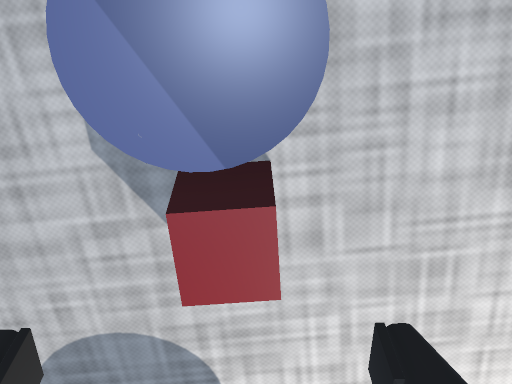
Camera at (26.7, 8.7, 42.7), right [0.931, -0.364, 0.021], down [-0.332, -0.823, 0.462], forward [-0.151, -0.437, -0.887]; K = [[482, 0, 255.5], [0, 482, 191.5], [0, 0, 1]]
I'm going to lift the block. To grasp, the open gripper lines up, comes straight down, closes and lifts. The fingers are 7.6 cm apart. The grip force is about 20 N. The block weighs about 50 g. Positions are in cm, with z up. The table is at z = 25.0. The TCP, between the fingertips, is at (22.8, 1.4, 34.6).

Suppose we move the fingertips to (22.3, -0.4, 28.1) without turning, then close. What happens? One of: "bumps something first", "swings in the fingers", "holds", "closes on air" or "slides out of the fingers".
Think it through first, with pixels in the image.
Open fingertips: (121, 252) and (329, 249)
Their height above the table: 3.1 cm
Way in: clear.
The fingers overlap it by 0.7 cm from their tips.
Width at the pads: 3.7 cm
Once gripped, the pads press on it head-on.
Weight: about 50 g
Center of mass: (228, 230), 0.1 cm horizontally from the middle of where it's gripped
The pads can hold that.
Answer: holds
